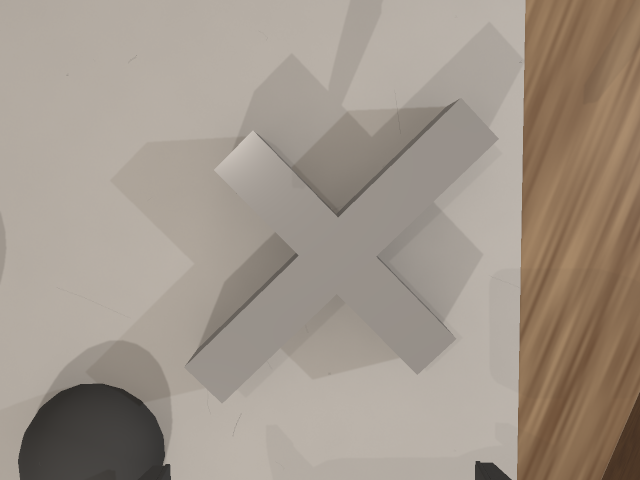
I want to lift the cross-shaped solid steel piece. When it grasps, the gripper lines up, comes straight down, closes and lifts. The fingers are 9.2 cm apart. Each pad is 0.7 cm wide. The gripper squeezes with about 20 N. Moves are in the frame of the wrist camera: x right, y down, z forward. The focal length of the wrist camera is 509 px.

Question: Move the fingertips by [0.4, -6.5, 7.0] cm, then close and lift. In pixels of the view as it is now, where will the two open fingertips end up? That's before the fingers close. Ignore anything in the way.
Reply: [226, 253] and [435, 251]

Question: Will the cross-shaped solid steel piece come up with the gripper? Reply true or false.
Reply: true
